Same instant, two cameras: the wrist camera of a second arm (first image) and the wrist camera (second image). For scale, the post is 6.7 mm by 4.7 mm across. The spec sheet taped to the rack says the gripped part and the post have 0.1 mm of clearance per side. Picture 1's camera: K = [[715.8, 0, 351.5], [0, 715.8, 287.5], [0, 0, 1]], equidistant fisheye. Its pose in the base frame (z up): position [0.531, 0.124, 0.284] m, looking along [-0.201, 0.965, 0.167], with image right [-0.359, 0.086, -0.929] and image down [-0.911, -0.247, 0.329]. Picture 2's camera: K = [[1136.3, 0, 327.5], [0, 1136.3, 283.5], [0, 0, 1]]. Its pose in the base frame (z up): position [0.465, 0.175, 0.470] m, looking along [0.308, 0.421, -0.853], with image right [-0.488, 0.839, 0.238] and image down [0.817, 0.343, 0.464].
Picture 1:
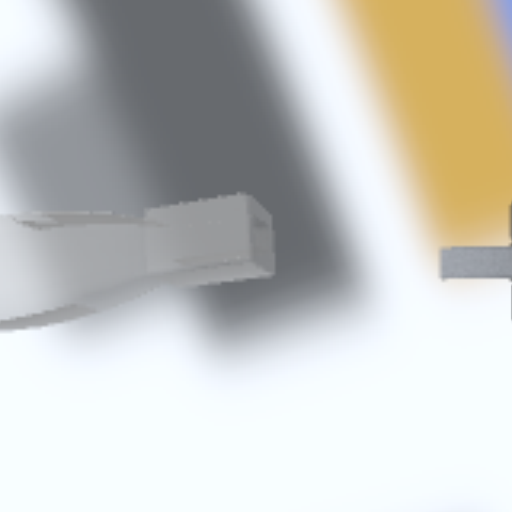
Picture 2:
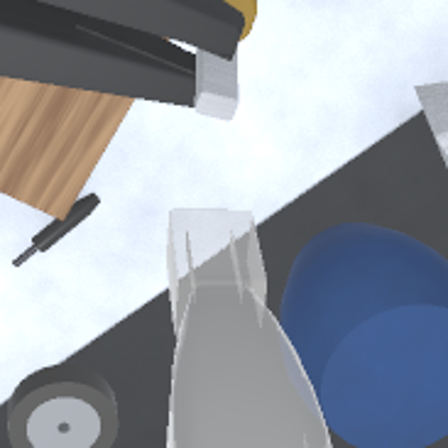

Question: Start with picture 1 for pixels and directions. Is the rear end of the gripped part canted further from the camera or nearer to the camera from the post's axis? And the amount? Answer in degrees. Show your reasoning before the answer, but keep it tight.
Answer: If it were straight, the gripped part would be seen about 102° from end-on
It's seen about 107° from end-on
Its rear end leans 107 - 102 = 5° further from the camera, so its leading end points nearer to the camera
So: further, 5°
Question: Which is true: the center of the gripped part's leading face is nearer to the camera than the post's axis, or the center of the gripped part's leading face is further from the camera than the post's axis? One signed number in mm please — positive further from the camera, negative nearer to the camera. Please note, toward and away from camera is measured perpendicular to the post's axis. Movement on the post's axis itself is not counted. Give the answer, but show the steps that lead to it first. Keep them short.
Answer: Picture 1: leading end at (262, 235), post at (440, 263)
Picture 2: leading end at (208, 236), post at (216, 106)
Let g be the gap along the axis, d the offset away from picture 1's camera, and s the offset downward in picture 1
s ≈ -4.9 mm
In picture 1 it looks 27.4 mm out along the axis: 1.0 g + 0.03 d = 27.4
In picture 2 it looks -1.2 mm across the axis (right is positive): 0.95 d + 0.3 s = -1.2
Solving: g = 27.4 mm, d = 0.3 mm
So: 0.3
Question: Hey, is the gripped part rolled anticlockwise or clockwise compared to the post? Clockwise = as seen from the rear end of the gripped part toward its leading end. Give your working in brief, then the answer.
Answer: Across its leading end, its midline runs from (260, 202) to (264, 268)
Matched to the post, that would run from (258, 201) to (266, 269)
So it's rolled about 12° anticlockwise
So: anticlockwise
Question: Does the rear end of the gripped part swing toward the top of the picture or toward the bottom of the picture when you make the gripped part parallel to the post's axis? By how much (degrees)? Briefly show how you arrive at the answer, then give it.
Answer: Leading end at (262, 235)
30 mm back along its center line: (95, 260)
If it were straight, that would be at (87, 241)
The difference has a component of 19.3 px toward the bottom of the picture
At about 5.97 px/mm, that's 19.3 / 5.97 = 3.2 mm
Its rear end leans asin(3.2 / 30) = 6° that way, so its leading end points toward the top of the picture
So: up, 6°
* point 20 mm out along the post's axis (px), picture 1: (309, 265)
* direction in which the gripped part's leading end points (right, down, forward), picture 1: [0.98, -0.12, -0.18]
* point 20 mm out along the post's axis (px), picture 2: (216, 182)
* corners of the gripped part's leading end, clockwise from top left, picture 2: (169, 208), (252, 208), (245, 263), (165, 263)
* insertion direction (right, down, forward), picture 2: [-0.07, -0.70, 0.71]
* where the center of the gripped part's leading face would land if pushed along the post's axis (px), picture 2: (209, 129)
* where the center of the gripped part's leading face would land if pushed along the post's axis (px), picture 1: (439, 231)
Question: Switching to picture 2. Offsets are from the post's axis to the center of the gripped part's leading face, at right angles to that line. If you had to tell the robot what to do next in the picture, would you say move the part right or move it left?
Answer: I'd say move it right.
